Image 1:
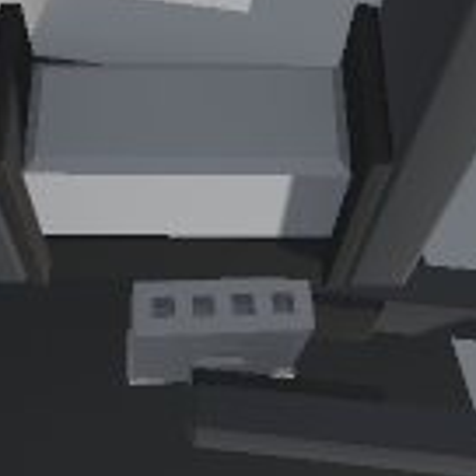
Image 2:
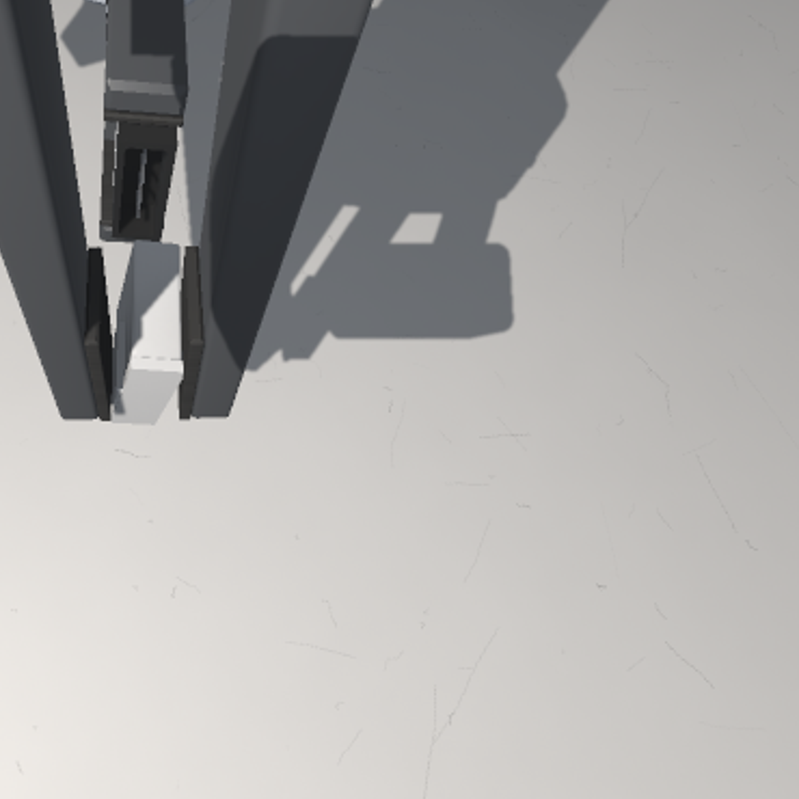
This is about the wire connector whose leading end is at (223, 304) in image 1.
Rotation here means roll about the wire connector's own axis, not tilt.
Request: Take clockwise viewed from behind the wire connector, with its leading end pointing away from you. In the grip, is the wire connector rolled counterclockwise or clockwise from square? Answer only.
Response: Clockwise
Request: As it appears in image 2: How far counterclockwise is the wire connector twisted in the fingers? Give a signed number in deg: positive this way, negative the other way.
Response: -10
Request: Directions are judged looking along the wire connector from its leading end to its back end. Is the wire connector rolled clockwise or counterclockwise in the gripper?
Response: Counterclockwise
